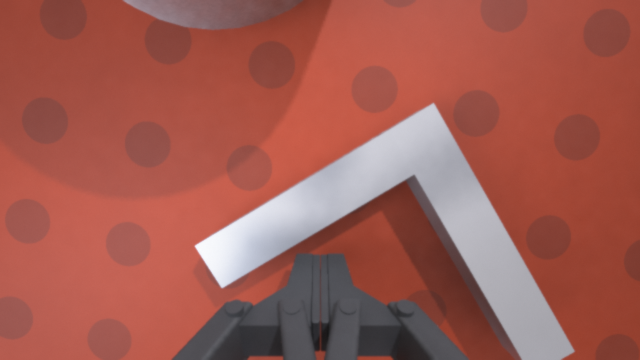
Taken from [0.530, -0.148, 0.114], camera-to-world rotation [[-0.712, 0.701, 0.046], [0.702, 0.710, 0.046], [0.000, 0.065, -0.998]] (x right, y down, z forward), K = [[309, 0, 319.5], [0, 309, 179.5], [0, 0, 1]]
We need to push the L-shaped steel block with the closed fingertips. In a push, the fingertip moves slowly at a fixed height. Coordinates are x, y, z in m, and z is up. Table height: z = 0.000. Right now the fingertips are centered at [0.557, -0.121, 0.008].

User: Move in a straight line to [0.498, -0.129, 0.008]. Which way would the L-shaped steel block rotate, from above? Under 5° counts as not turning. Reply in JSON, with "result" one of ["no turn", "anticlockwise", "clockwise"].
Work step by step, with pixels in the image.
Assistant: The push goes from [320, 267] to [428, 131].
In the image, it goes mostly up.
The center of mass is at [399, 223].
The push's line passes left of the center of mass.
Pushing up, left of the center of mass, turns it clockwise.
Answer: {"result": "clockwise"}
